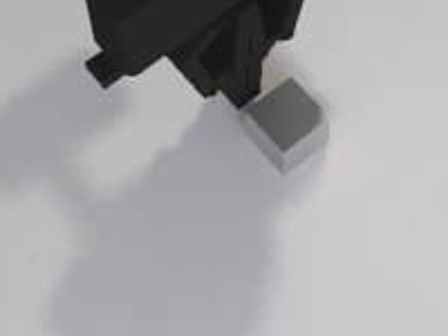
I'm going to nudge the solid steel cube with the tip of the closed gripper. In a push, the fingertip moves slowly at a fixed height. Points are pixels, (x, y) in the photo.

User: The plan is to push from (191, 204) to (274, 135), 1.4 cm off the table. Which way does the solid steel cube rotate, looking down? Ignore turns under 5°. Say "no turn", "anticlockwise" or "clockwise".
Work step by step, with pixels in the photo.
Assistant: In the photo, it goes mostly right.
The center of mass is at (287, 126).
The push's line passes through the center of mass.
Pushing right, through the center of mass, slides it with almost no turn.
Answer: no turn
